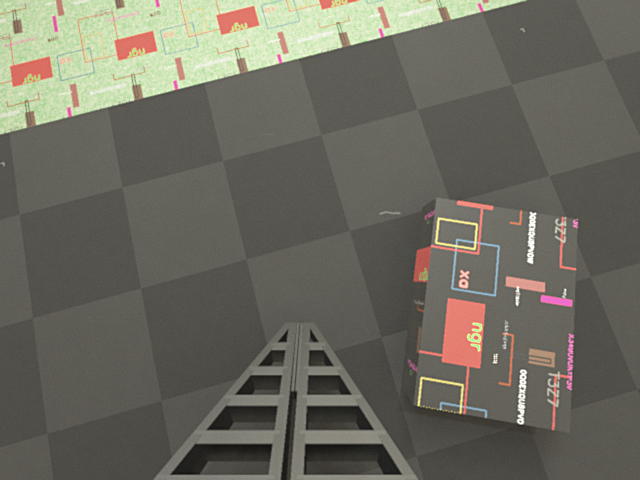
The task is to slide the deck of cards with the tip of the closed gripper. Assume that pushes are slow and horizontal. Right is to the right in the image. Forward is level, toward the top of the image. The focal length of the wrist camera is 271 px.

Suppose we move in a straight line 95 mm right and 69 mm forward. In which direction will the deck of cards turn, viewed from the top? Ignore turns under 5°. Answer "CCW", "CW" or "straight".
CW

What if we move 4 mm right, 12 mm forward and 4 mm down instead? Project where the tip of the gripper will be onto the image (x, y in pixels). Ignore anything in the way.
[309, 299]
